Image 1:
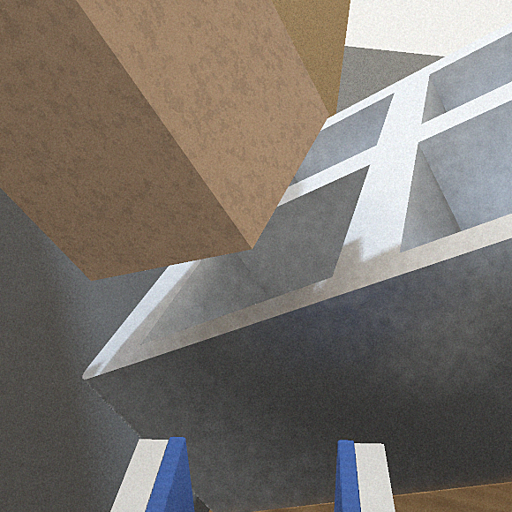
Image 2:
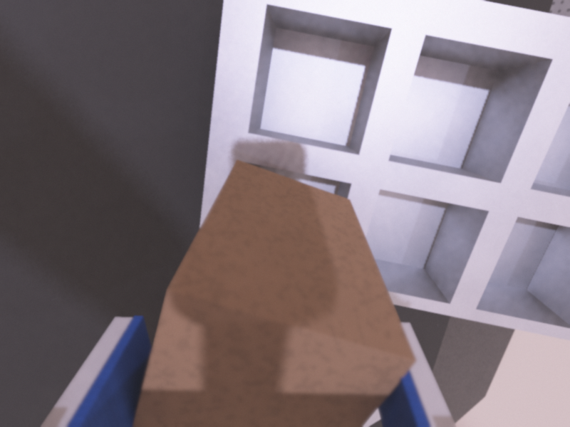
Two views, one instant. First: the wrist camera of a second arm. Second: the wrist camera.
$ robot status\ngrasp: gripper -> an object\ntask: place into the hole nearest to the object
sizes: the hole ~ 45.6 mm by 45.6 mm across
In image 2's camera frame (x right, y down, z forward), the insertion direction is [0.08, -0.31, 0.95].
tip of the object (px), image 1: (212, 196)
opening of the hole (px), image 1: (262, 248)
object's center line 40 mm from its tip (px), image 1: (84, 15)
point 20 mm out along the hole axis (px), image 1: (209, 171)
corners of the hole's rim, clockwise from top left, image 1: (221, 231), (370, 164), (332, 277), (140, 345)
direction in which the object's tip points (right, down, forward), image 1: [0.47, 0.71, 0.52]
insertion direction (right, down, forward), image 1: [0.51, 0.77, 0.38]
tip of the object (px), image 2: (275, 229)
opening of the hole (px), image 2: (287, 223)
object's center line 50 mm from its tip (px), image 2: (265, 328)
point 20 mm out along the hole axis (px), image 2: (283, 241)
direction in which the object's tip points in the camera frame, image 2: [0.02, -0.45, 0.90]
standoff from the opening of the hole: 15 mm
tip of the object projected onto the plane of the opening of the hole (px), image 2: (278, 217)
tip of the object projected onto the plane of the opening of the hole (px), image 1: (250, 250)
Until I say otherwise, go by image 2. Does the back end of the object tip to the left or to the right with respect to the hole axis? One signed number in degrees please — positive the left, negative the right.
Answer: -5.1
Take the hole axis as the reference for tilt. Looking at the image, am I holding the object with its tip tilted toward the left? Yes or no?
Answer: Yes
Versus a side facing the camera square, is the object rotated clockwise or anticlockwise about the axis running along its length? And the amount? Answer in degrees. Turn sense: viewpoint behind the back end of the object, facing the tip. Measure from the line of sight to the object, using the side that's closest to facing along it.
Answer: clockwise, 14.5°
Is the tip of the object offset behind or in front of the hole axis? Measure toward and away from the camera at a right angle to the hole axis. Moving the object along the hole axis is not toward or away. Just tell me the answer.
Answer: in front
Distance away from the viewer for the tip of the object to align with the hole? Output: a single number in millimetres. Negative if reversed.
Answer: 2
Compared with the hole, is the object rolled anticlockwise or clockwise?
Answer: clockwise
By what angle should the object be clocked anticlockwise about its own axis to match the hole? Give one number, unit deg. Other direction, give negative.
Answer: 9.9
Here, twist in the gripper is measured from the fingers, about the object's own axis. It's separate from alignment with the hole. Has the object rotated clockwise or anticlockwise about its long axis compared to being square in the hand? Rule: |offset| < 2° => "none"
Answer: clockwise
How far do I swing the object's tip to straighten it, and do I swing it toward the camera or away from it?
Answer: 7.4°, away from the camera
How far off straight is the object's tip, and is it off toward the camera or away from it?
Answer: 7.4°, toward the camera
